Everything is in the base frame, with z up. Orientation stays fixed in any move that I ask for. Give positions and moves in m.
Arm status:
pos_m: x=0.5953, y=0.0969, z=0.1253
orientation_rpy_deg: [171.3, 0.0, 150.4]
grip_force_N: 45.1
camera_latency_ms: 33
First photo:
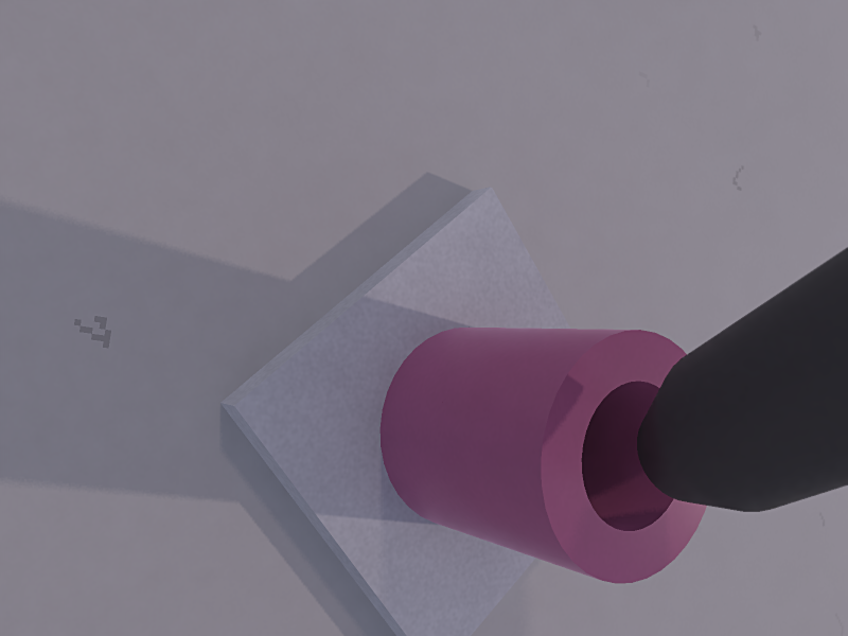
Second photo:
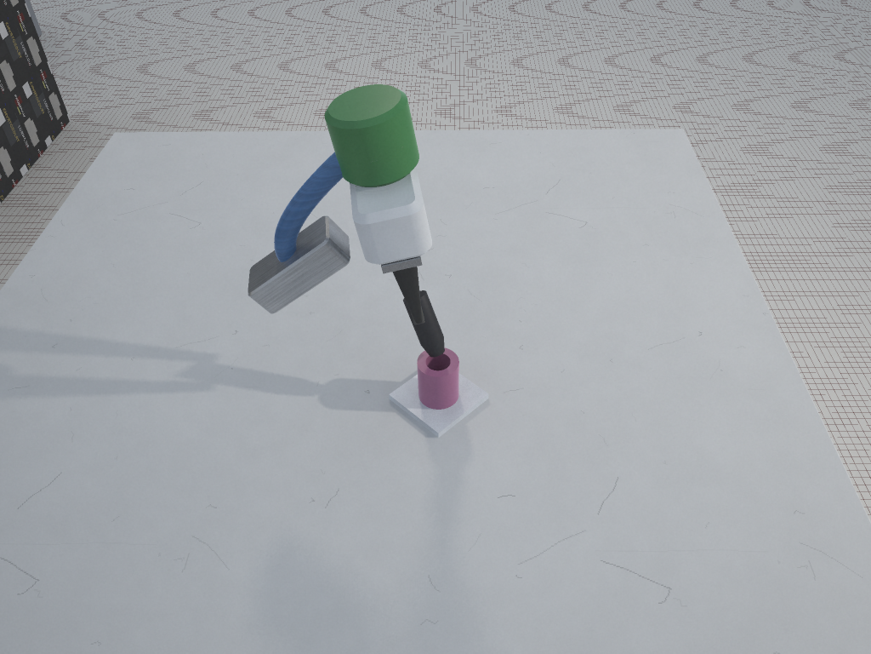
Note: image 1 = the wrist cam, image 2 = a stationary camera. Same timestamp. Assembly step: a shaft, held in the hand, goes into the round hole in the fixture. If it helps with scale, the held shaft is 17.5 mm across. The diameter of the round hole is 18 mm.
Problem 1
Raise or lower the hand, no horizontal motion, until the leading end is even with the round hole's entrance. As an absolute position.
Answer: x=0.5953, y=0.0969, z=0.1182
